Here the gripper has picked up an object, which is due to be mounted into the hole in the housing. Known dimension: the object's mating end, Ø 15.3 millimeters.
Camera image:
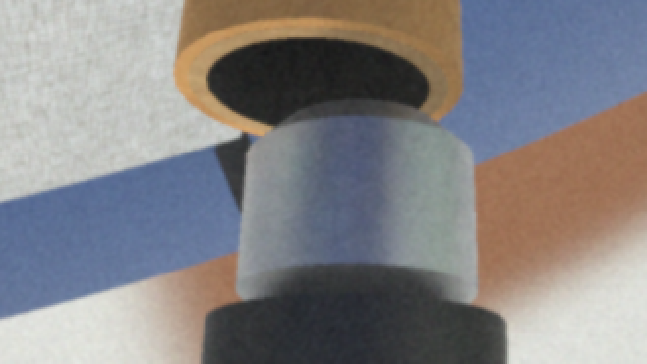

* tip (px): [360, 133]
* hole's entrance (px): [317, 89]
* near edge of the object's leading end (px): [363, 99]
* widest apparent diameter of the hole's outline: 222 px
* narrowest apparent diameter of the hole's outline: 96 px
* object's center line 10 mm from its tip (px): [357, 271]
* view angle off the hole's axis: 65°
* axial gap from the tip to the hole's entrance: 2.9 mm
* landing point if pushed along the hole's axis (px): [361, 95]
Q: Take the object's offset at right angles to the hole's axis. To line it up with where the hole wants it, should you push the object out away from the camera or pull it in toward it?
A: Pull in
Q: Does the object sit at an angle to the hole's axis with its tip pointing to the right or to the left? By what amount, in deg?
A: 1° left
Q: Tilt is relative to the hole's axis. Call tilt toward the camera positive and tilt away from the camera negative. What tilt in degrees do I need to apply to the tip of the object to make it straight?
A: +2°
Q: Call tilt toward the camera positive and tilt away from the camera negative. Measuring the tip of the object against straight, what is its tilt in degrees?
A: -2°
